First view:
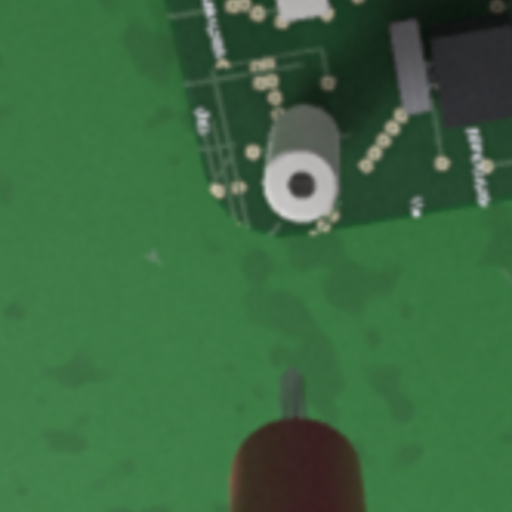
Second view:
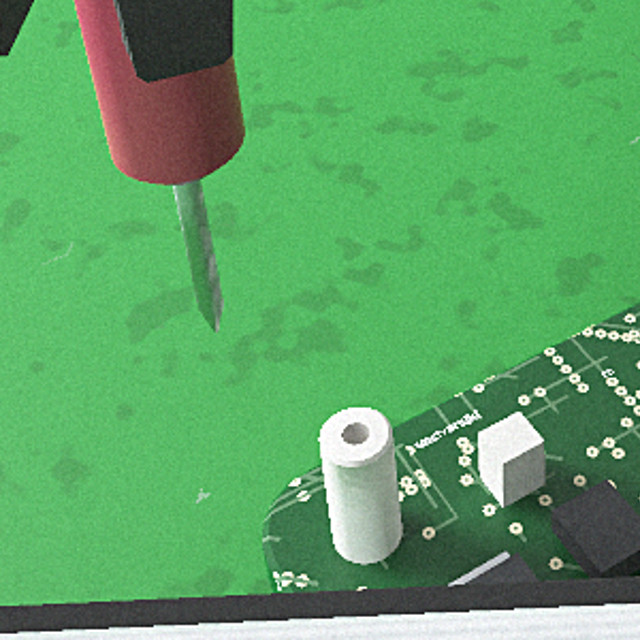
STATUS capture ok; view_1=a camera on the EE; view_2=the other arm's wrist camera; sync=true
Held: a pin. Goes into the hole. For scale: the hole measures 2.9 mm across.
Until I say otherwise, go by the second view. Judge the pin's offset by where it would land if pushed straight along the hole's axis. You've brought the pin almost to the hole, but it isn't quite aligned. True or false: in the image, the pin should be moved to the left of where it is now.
False
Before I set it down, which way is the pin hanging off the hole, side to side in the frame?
Left
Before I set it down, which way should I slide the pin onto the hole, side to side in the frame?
Right
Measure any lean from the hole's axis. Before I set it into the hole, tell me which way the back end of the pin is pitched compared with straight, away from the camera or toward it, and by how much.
Toward the camera by 2.7°
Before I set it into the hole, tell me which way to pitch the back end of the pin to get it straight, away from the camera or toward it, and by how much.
Away from the camera by 2.7°
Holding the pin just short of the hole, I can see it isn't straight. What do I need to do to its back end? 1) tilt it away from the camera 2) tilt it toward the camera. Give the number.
1
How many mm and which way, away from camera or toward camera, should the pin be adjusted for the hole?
0.8 mm away from the camera.
